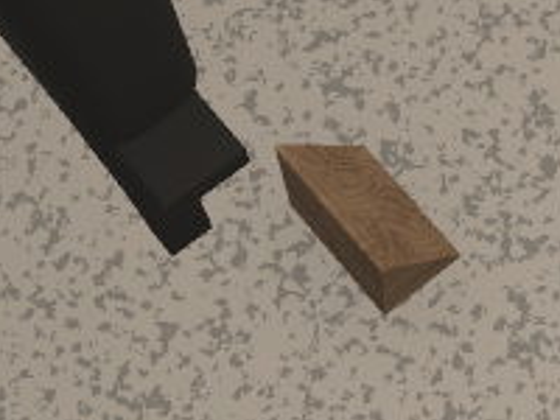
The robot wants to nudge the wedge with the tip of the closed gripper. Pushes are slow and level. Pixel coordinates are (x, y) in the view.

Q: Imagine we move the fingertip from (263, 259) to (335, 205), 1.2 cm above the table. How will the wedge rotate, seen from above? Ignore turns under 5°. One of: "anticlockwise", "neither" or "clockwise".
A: clockwise
